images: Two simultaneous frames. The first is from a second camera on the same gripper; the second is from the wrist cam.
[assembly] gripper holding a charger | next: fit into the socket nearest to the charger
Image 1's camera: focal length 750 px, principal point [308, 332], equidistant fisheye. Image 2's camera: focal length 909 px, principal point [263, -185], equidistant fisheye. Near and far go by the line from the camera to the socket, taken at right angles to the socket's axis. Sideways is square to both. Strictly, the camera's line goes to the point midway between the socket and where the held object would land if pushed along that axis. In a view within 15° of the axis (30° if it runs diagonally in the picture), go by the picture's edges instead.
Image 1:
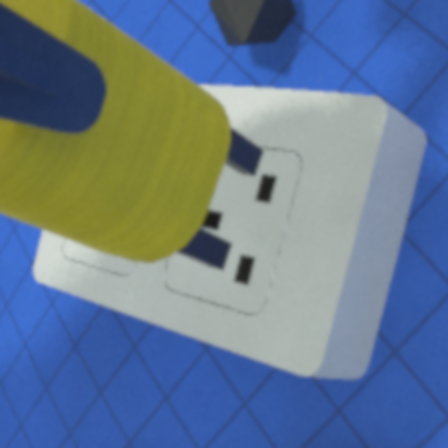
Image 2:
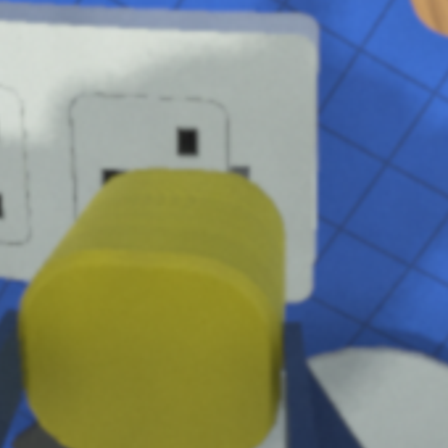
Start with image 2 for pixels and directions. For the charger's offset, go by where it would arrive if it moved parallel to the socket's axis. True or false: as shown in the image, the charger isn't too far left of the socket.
True
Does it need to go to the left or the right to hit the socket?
left
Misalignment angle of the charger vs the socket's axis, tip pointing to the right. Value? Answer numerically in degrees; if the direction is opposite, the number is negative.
0.0
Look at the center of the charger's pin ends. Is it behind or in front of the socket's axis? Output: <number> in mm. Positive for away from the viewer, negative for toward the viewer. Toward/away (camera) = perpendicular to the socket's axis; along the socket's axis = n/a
-7
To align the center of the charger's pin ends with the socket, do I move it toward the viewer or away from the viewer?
Away
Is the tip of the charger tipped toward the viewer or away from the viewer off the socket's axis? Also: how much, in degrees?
6.7° away
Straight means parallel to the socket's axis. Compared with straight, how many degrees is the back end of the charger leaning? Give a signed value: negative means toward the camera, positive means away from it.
-6.7°
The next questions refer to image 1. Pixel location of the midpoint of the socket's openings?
[228, 223]
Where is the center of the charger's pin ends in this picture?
[206, 202]
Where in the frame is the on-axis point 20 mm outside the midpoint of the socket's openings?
[177, 206]
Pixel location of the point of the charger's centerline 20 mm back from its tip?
[149, 172]
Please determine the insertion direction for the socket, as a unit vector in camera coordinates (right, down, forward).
[0.55, 0.09, 0.83]
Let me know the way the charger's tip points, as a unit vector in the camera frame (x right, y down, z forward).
[0.48, 0.19, 0.86]
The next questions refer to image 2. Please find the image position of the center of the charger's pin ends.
[196, 225]
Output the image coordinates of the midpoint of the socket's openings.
[149, 181]
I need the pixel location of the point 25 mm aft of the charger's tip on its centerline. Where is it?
[181, 268]
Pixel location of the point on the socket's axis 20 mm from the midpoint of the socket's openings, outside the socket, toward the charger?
[131, 214]
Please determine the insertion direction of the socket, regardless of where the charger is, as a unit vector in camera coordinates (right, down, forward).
[0.08, 0.00, 1.00]
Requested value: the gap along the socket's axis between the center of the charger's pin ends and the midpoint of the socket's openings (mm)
27
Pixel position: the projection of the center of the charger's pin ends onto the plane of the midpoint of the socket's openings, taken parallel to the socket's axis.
[213, 179]
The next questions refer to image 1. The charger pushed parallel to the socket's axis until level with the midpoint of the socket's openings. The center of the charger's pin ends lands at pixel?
[274, 226]
